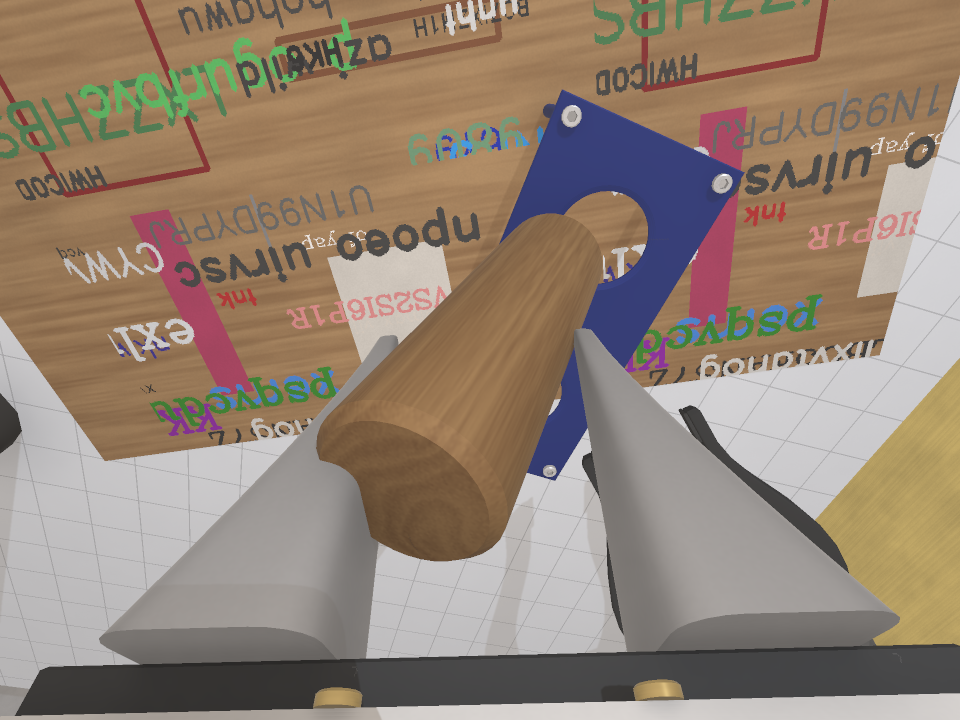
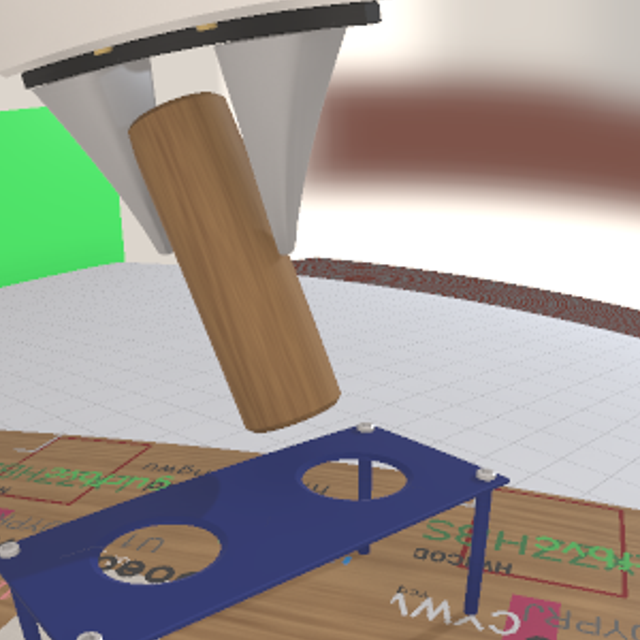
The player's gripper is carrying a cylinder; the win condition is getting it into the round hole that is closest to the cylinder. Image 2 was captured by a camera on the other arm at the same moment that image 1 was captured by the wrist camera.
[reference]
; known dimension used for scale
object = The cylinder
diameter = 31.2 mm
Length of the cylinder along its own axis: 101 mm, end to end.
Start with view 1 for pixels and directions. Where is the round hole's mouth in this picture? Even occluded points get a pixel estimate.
(602, 240)

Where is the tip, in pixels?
(552, 262)

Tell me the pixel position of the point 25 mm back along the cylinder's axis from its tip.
(532, 292)

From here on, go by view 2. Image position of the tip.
(295, 415)

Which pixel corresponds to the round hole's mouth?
(354, 474)

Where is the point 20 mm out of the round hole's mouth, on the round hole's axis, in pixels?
(354, 413)

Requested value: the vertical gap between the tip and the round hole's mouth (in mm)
16.9

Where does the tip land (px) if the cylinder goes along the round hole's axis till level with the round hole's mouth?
(296, 465)

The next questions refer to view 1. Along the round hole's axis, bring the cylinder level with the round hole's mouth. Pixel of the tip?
(545, 247)

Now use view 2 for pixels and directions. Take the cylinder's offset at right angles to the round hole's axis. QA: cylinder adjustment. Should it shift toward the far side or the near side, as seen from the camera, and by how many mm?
Near side, 7.3 mm

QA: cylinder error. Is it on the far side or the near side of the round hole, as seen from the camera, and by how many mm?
Far side, 7.3 mm

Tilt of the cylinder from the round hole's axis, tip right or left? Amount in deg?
19 degrees right

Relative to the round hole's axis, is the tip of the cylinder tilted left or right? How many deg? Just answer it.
19 degrees right

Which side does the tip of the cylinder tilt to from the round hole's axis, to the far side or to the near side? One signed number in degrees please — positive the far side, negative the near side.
-8
